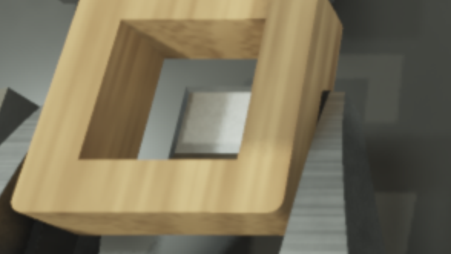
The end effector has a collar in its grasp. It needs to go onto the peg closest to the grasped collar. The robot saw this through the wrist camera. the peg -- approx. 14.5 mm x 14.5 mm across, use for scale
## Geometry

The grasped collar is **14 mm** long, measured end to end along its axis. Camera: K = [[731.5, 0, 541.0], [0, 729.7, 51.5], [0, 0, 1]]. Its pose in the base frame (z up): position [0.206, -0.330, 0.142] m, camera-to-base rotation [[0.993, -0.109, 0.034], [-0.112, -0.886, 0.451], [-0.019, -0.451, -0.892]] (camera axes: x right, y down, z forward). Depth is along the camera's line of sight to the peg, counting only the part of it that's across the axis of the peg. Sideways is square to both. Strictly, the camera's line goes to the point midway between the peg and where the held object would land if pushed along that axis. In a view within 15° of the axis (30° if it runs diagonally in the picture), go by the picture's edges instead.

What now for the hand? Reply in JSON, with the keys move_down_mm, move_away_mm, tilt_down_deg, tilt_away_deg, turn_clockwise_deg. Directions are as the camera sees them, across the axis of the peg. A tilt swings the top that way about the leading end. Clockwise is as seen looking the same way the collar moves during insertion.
{"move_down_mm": 0.4, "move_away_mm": 1.3, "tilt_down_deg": 0, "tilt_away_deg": 0, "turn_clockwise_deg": 0}
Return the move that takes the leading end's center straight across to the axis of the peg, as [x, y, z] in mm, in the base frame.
[-1.2, 0.7, 0.0]
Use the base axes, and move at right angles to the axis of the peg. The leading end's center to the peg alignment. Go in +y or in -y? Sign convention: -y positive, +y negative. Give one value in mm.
-0.7
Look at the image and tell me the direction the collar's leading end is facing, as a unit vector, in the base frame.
[0.00, 0.00, -1.00]
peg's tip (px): (214, 122)
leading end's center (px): (215, 120)
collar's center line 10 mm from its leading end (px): (187, 96)
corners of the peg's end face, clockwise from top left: (189, 92), (251, 92), (239, 152), (174, 152)
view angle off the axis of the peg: 33°
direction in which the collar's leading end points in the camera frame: [0.02, 0.45, 0.89]
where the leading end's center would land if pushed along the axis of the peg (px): (221, 125)
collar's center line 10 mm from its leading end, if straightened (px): (187, 95)
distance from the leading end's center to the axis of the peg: 1.3 mm
